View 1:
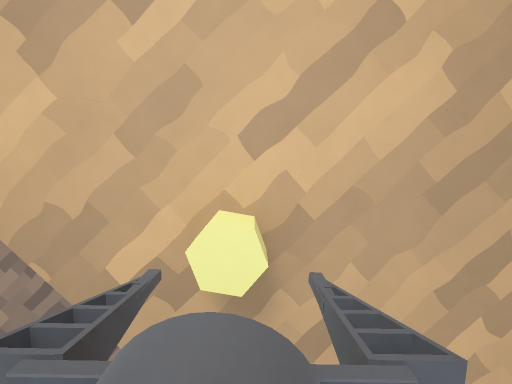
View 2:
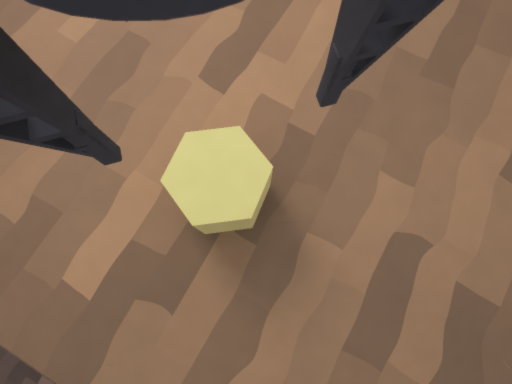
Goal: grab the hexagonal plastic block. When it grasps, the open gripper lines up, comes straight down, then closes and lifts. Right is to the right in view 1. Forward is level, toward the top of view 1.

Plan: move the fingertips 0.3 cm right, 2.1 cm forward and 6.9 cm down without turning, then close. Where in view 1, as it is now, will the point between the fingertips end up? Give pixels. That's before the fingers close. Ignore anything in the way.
(244, 217)

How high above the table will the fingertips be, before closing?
1.2 cm

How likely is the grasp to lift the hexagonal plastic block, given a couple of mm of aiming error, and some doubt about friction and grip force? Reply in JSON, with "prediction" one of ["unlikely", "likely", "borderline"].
{"prediction": "unlikely"}
